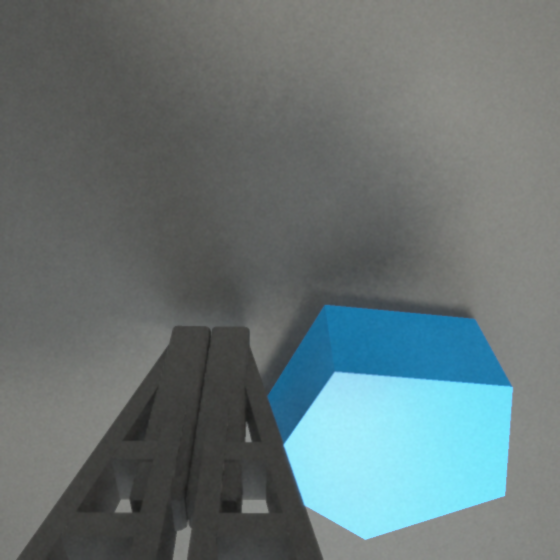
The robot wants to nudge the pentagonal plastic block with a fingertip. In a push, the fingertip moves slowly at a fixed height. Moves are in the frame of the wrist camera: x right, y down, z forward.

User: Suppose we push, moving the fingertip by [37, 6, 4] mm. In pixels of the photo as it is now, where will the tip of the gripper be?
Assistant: [402, 366]

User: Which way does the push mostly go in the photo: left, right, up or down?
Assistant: right

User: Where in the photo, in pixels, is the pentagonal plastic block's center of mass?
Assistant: [385, 422]

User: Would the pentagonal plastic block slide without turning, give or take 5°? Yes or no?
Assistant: No

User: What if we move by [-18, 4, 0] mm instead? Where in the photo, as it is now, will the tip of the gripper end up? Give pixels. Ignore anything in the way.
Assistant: [118, 363]
